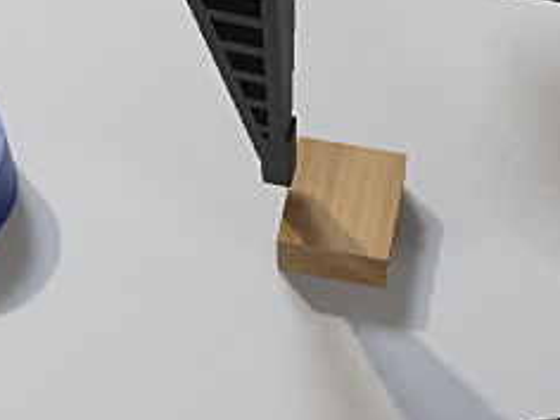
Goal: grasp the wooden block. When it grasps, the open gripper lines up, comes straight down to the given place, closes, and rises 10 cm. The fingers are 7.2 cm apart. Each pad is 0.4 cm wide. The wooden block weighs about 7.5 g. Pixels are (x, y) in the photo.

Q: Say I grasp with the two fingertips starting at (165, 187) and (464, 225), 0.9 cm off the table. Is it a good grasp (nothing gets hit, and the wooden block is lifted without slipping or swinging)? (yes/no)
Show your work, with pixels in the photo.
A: Way in: clear.
The fingers overlap it by 0.8 cm from their tips.
Width at the pads: 2.6 cm
Once gripped, the pads press on it head-on.
Weight: about 7.5 g
Center of mass: (341, 212), 0.0 cm horizontally from the middle of where it's gripped
The pads can hold that.
Answer: yes
